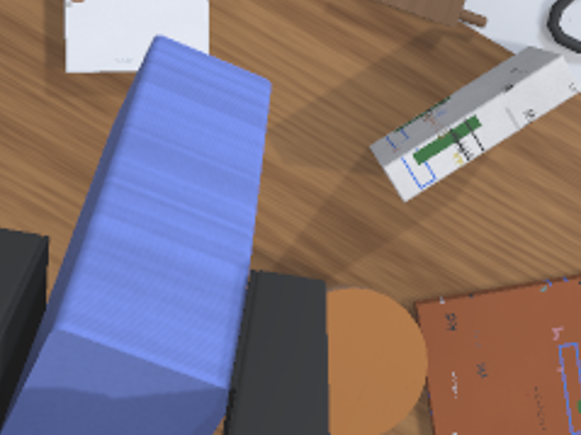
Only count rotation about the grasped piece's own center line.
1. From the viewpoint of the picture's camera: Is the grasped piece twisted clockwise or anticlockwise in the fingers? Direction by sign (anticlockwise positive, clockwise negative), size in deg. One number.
-17
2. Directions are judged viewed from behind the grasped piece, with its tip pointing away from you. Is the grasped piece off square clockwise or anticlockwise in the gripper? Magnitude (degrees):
17° clockwise
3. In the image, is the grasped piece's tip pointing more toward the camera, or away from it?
away
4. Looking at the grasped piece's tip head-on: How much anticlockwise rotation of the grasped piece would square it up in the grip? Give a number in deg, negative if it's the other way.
-17
